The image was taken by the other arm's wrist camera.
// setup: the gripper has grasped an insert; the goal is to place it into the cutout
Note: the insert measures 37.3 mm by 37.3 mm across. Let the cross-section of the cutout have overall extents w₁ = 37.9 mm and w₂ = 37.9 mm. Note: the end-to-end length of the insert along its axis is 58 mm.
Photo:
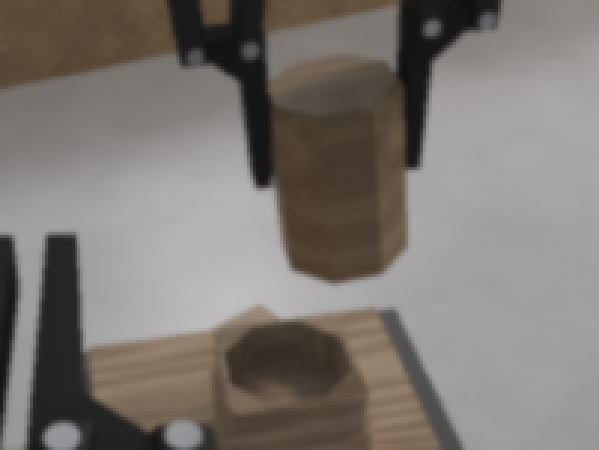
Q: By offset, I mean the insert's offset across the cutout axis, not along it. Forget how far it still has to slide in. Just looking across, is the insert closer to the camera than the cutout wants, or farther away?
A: farther away
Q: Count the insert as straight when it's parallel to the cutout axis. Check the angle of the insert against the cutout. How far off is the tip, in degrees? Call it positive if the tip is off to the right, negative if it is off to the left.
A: +4.6°
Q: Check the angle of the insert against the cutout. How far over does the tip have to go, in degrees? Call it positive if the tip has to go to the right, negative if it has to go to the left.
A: -4.6°
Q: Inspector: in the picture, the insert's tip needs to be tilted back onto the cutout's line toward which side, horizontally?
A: Left
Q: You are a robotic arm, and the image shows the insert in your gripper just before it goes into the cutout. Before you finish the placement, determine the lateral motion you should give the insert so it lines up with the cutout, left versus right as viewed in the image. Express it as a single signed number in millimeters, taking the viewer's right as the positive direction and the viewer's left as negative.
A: -18 mm
